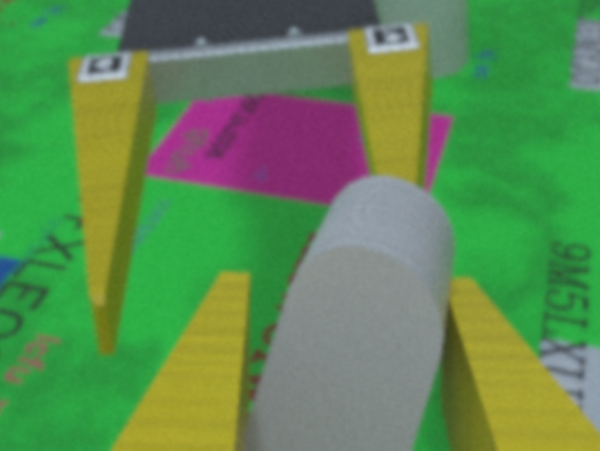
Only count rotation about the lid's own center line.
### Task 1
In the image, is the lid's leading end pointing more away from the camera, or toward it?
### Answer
away
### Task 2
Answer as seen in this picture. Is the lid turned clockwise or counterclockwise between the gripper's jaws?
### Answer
clockwise
